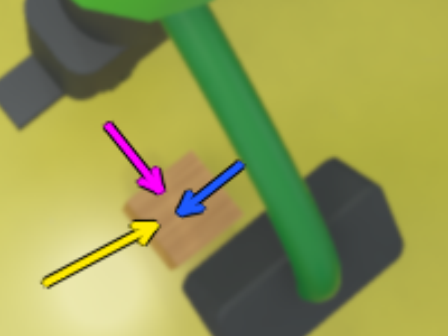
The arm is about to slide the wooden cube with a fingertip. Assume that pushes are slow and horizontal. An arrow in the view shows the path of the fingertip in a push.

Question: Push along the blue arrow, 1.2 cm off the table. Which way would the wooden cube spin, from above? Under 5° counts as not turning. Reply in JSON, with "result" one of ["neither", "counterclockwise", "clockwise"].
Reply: {"result": "neither"}
